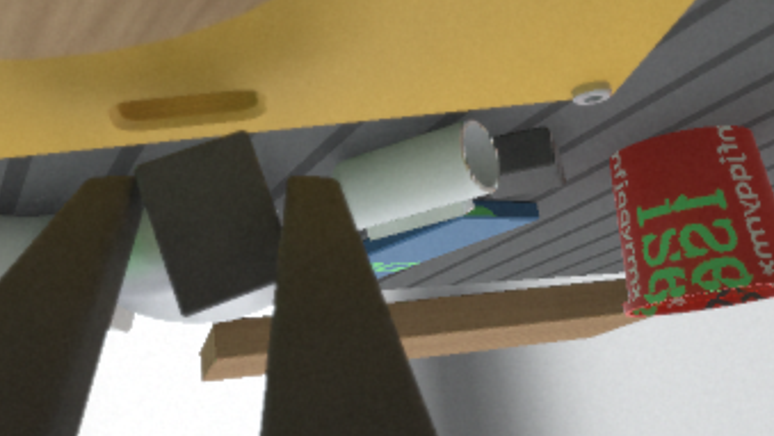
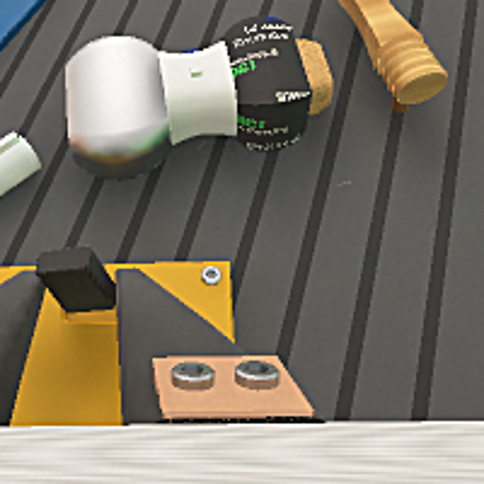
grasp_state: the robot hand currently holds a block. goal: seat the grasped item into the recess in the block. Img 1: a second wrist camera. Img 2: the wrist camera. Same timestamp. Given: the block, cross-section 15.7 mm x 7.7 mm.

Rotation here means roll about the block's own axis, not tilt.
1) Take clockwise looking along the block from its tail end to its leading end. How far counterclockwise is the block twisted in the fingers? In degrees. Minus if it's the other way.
-10
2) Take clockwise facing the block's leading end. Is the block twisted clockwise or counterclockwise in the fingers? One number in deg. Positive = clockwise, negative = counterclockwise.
-10
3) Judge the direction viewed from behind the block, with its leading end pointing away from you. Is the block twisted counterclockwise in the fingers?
no
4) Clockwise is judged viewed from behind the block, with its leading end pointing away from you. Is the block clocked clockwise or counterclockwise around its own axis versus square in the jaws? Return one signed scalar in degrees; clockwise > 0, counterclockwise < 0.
10
